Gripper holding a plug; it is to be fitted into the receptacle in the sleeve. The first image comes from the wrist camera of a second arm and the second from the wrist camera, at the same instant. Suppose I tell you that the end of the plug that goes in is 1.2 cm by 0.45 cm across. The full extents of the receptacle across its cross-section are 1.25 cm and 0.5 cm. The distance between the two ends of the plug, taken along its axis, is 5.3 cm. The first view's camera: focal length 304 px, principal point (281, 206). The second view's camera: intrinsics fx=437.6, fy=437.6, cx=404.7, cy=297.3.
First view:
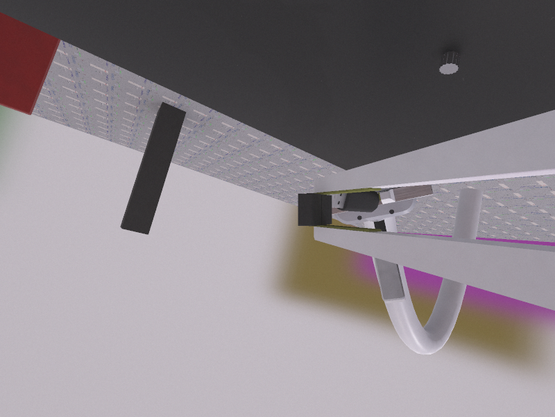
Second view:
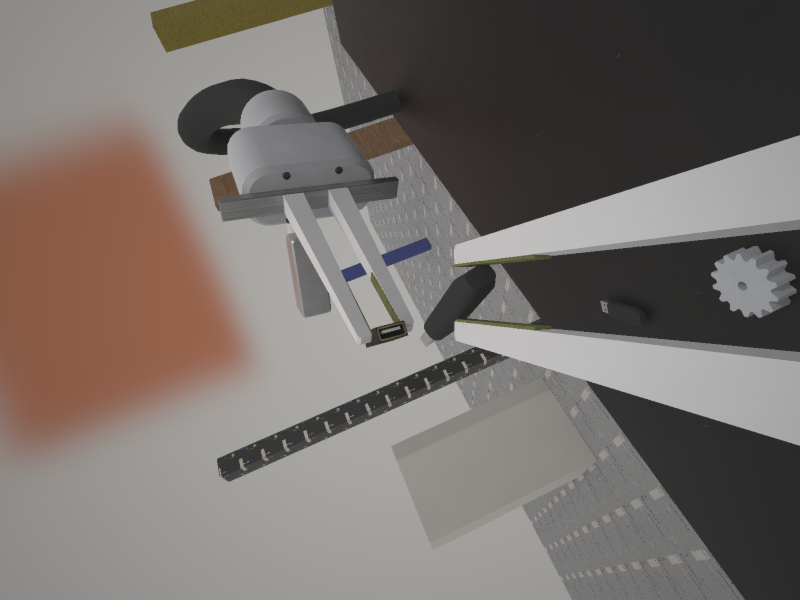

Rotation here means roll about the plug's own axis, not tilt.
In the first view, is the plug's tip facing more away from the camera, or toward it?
toward
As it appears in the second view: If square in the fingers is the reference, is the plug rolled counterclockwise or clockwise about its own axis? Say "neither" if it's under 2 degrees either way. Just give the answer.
counterclockwise
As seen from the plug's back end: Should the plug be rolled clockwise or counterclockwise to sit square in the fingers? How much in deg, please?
31 degrees clockwise
